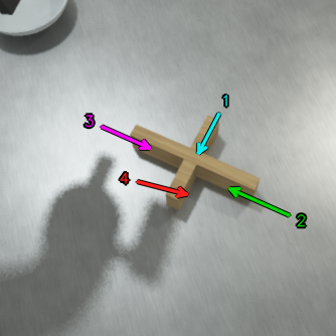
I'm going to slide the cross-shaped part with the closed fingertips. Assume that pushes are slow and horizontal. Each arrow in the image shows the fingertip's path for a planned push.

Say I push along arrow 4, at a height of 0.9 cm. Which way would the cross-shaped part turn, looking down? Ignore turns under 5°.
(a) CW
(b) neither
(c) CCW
c
